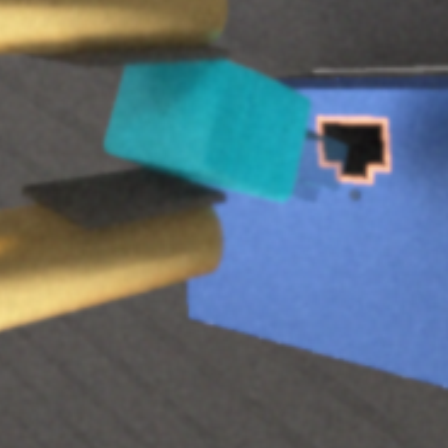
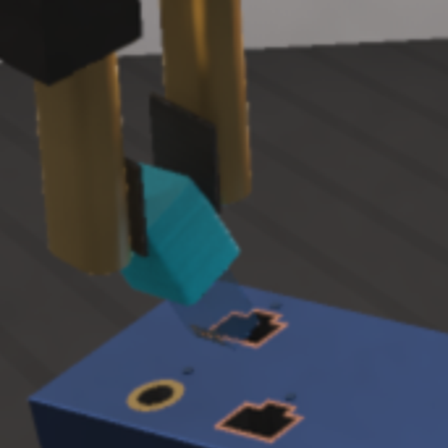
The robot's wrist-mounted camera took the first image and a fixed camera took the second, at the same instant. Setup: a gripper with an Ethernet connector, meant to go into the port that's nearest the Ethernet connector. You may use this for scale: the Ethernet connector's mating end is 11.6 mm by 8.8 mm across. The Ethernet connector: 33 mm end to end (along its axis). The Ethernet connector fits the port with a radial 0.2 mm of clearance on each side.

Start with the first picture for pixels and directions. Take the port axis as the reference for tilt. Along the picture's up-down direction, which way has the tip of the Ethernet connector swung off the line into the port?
Downward

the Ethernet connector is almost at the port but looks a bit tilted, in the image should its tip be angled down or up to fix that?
its tip should be angled up.

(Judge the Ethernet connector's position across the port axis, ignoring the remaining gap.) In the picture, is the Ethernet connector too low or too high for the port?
It's too low in the picture.

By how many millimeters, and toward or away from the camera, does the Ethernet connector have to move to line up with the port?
3 mm away from the camera.

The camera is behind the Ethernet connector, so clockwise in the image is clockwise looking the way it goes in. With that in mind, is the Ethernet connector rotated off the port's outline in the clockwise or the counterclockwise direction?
It's rotated off in the clockwise direction.

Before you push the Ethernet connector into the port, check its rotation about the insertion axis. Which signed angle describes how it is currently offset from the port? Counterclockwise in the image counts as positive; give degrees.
-6°

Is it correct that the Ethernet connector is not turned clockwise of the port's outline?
No

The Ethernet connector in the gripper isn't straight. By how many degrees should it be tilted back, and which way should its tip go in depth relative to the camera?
8°, tip toward the camera

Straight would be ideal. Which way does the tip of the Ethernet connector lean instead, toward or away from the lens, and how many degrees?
Away from the lens, 8°
